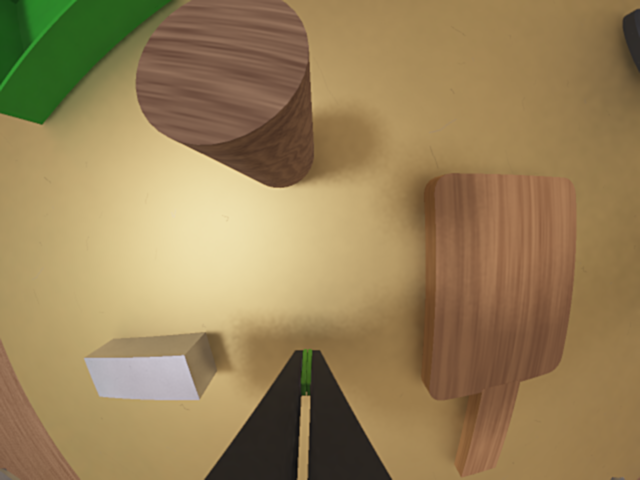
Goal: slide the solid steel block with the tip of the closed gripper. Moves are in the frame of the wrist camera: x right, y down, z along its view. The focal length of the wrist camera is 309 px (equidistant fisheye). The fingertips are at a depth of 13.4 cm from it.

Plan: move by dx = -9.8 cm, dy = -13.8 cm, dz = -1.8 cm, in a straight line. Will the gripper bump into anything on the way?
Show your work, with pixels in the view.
Path of the gripper's tip: [307, 354] to [115, 71]
Height above the table: 1.2 cm to 1.7 cm
Nothing is in the way.
Answer: No

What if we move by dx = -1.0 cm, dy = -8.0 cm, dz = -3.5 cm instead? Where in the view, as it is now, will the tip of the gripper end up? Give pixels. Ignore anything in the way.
[271, 155]

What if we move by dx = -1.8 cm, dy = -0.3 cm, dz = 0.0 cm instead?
[268, 348]
